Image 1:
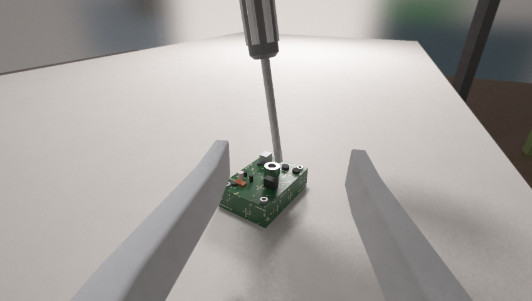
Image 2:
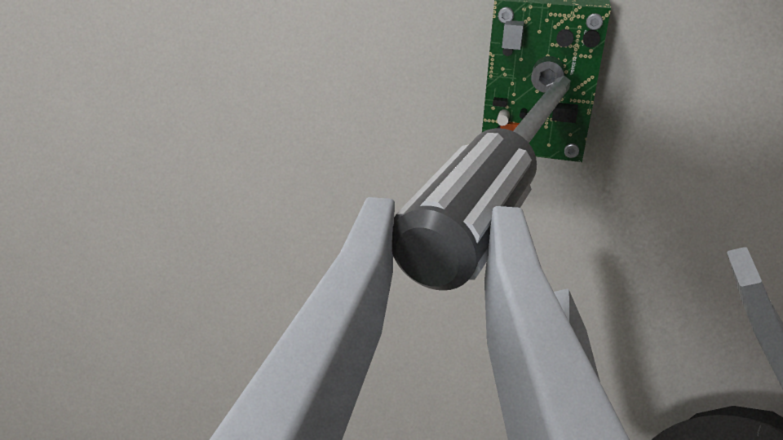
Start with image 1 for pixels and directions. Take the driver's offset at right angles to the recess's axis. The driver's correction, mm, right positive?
-5.7 mm
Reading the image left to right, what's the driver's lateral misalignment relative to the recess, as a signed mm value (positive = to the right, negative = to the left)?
+5.7 mm
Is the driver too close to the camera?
Yes.
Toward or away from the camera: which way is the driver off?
Toward the camera
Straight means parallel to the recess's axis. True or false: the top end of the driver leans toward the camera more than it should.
False
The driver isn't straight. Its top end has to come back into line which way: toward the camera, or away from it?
toward
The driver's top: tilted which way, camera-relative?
Away from the camera.
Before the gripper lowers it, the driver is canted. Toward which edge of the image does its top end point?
Left
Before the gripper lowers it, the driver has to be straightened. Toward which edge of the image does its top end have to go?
Right
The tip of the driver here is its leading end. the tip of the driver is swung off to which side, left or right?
right
